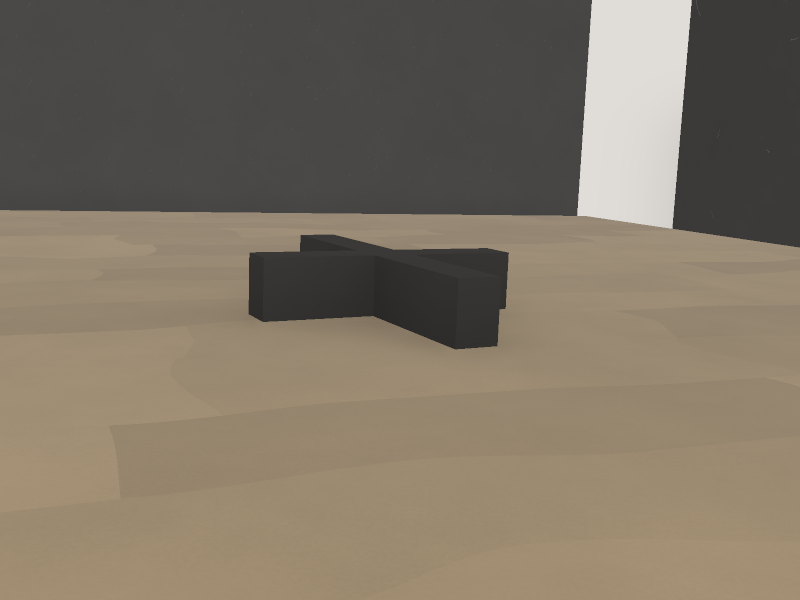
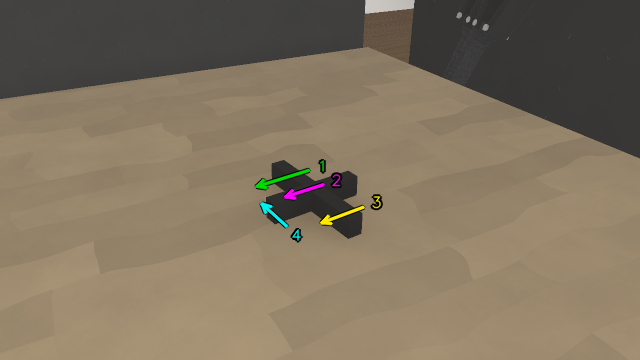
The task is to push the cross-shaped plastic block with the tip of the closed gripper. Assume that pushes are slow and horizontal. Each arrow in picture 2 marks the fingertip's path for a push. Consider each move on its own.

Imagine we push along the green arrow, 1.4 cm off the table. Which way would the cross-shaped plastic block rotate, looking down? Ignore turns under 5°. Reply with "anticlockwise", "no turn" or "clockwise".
anticlockwise

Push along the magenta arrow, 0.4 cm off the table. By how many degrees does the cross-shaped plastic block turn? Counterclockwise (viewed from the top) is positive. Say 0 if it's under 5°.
22
